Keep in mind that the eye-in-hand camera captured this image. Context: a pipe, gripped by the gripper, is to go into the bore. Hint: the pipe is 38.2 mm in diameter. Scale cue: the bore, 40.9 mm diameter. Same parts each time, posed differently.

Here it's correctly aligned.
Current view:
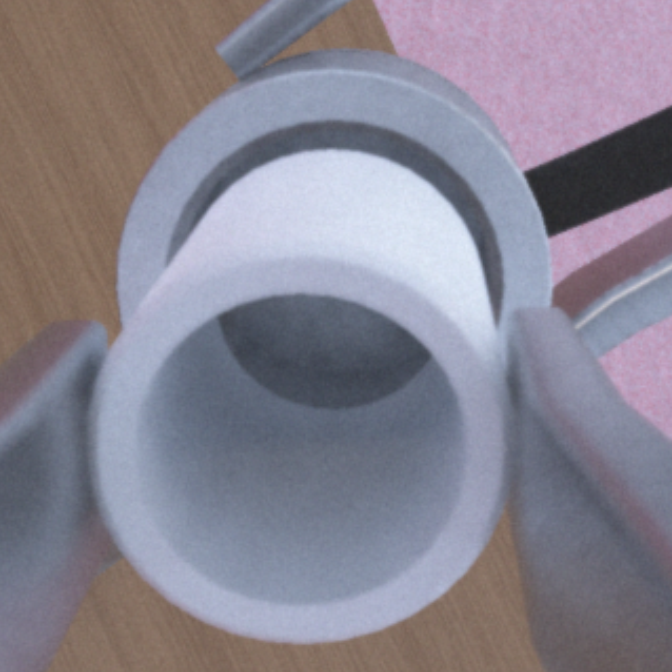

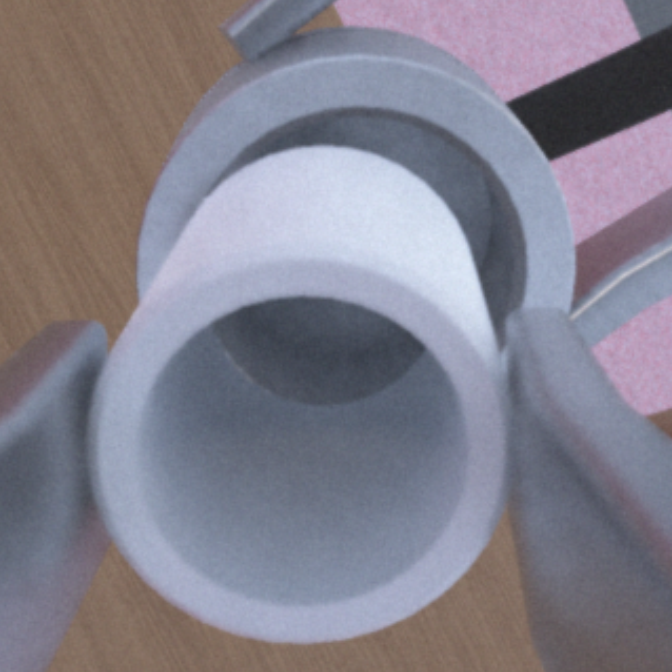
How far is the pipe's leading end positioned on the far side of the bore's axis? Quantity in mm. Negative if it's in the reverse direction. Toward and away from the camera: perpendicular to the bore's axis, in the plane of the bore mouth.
1.1

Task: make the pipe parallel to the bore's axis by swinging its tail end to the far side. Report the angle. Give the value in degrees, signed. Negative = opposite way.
2.1

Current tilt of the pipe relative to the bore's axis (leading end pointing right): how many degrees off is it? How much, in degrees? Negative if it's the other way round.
2.4

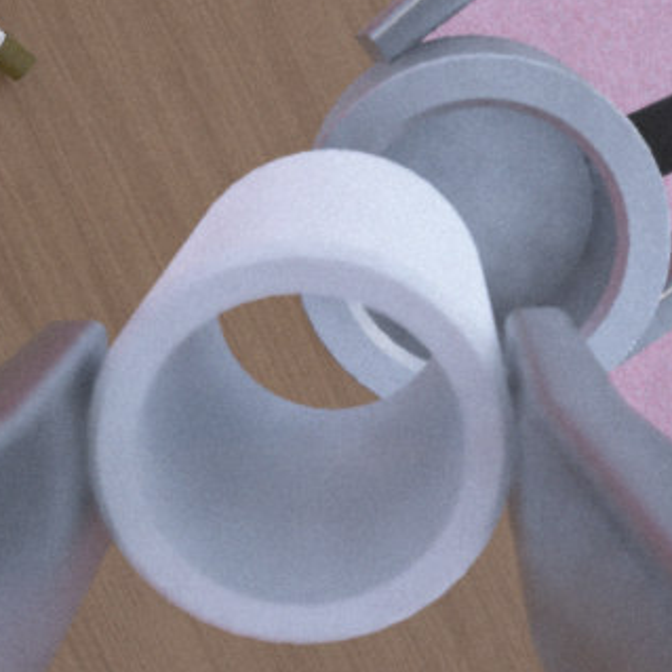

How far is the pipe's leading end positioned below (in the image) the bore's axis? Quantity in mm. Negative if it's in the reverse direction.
-0.5

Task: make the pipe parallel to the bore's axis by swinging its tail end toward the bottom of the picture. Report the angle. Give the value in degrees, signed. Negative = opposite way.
0.8

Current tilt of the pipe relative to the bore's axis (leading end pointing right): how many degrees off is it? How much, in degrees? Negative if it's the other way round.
0.8

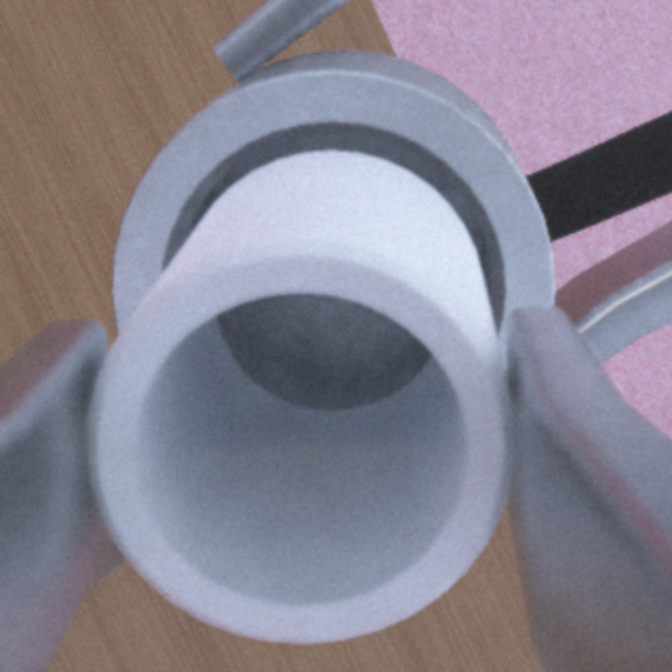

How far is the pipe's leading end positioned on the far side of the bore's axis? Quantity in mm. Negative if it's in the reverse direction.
0.3

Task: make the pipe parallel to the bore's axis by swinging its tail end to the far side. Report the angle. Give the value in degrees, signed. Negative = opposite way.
0.0

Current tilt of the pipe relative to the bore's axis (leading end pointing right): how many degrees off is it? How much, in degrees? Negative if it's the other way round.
-0.1

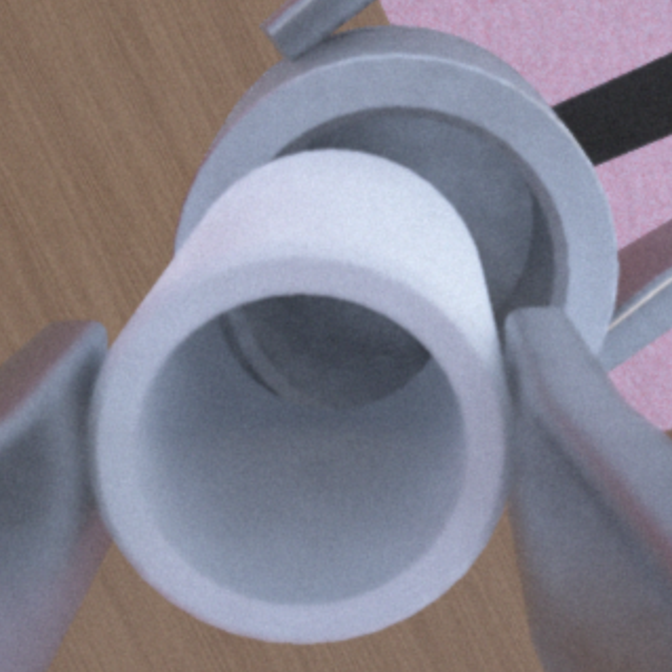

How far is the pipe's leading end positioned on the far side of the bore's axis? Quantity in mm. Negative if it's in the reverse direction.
2.6

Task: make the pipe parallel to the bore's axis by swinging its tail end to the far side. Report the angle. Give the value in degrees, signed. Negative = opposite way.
2.6

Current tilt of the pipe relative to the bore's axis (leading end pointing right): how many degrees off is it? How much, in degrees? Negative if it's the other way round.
1.7

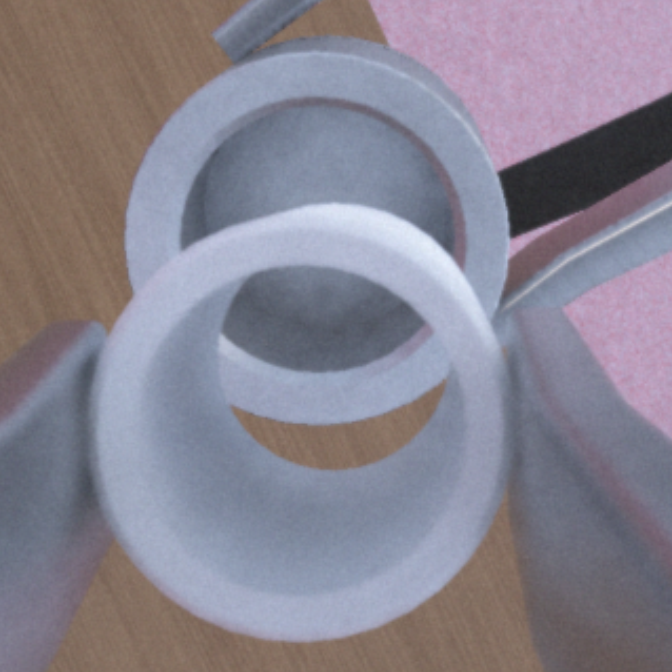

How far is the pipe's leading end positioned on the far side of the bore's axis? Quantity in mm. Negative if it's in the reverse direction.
6.2

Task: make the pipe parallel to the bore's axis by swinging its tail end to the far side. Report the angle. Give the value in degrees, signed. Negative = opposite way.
10.6

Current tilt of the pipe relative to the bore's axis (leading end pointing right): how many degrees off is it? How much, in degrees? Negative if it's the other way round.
2.6
